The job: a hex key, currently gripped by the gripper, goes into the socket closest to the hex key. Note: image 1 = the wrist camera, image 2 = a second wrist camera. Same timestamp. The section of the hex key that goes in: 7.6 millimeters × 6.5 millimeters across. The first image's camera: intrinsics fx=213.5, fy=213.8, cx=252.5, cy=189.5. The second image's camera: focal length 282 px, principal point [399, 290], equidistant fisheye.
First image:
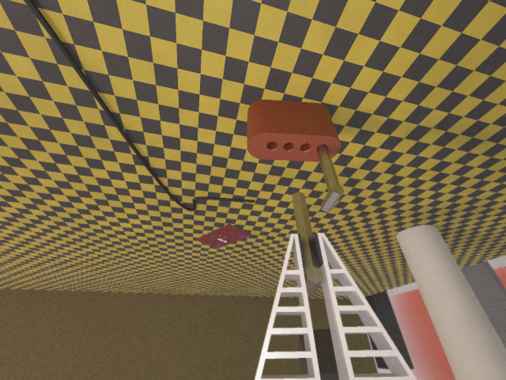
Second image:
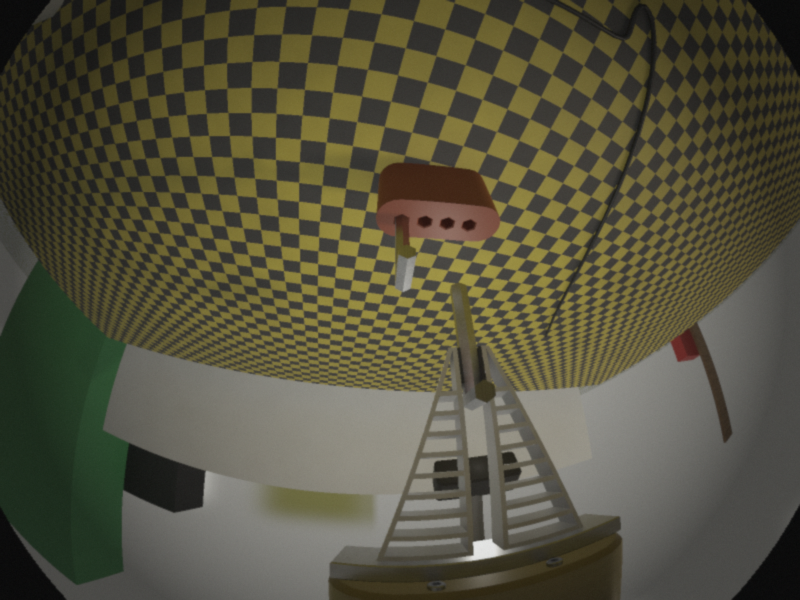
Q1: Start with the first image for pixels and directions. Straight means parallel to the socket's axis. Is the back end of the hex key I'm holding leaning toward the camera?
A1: Yes.
